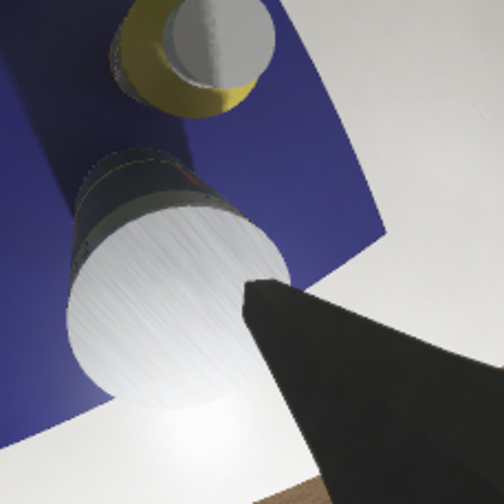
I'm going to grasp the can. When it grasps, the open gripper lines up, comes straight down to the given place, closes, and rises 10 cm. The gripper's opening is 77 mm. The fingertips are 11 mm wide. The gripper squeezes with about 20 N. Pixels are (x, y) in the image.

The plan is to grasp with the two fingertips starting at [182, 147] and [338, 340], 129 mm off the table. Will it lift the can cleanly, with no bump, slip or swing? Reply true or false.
false
